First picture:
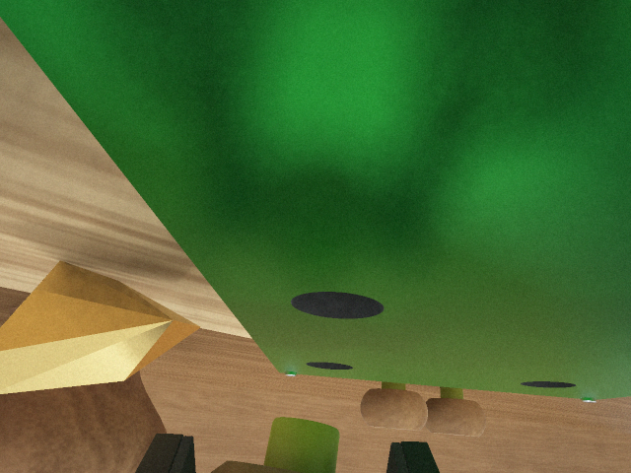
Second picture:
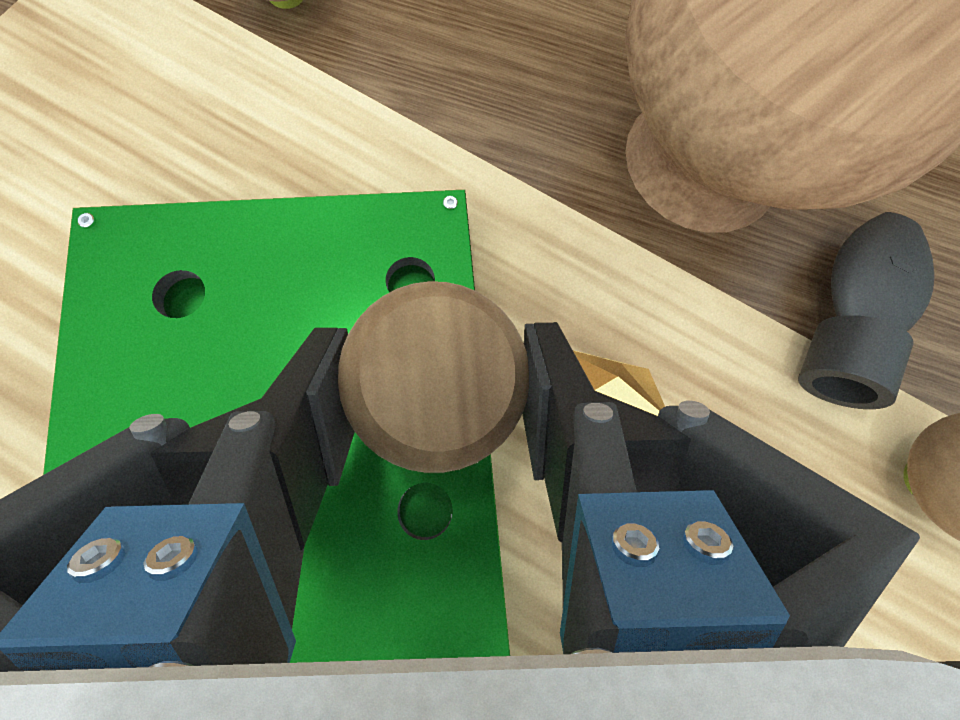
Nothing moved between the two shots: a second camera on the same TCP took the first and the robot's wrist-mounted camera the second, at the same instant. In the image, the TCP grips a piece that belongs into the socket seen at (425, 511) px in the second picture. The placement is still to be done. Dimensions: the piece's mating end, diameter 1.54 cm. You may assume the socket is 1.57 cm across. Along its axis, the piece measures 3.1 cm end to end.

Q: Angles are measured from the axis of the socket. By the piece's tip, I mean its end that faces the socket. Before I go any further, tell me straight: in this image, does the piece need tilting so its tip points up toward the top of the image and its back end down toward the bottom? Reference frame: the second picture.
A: No
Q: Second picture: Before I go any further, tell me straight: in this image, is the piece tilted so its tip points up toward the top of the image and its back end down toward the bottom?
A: Yes
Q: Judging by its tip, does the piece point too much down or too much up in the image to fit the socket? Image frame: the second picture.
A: up
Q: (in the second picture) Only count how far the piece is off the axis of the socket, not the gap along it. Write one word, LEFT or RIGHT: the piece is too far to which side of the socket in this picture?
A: RIGHT
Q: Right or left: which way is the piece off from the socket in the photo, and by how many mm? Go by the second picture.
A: Right, 1.5 mm
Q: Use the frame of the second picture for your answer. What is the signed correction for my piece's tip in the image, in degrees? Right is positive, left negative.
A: 5°
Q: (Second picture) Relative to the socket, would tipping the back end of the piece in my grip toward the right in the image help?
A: No
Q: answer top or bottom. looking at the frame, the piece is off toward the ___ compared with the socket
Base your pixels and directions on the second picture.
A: top
